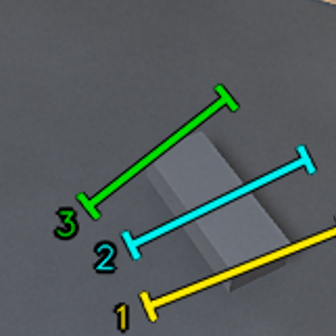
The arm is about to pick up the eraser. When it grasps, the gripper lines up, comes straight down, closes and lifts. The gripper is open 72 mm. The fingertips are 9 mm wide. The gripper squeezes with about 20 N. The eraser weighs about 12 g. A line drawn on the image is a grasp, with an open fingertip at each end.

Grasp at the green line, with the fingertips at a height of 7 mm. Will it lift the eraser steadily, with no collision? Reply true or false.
false
